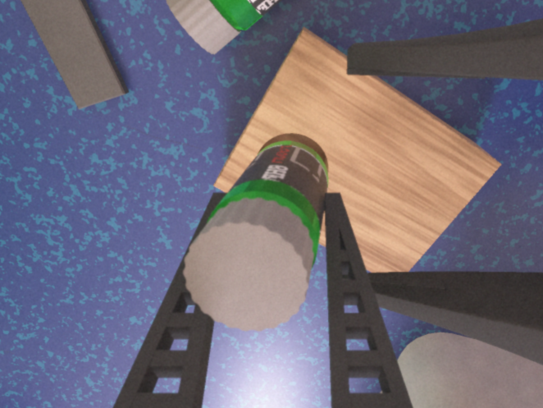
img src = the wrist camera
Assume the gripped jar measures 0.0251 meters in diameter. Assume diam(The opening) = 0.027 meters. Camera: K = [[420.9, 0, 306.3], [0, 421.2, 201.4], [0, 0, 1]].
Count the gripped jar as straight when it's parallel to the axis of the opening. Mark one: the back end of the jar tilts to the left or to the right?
left
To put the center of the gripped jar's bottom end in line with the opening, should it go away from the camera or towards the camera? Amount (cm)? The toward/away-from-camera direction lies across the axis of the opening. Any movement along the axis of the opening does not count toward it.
Away, 0.40 cm
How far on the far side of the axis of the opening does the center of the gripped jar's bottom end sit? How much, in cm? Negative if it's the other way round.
-0.40
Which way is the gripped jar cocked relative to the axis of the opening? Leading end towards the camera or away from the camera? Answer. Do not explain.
Away
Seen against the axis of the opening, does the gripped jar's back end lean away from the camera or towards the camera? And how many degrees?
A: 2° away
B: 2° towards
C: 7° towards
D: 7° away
B
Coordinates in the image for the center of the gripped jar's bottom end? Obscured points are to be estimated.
(289, 177)
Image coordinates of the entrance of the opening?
(291, 169)
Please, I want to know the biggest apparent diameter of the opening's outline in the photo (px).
74 px
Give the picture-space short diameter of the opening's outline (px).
69 px
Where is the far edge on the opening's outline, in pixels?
(288, 202)
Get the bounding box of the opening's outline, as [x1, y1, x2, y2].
[254, 133, 328, 202]
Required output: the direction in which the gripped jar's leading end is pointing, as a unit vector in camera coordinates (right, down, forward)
[0.10, -0.37, 0.92]
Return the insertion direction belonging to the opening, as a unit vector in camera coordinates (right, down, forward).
[0.00, -0.42, 0.91]
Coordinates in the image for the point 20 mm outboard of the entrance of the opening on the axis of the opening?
(289, 190)
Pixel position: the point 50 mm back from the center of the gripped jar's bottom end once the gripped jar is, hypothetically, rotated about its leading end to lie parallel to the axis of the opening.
(281, 264)
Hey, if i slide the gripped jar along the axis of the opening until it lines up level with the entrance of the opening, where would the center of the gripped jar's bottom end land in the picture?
(291, 158)
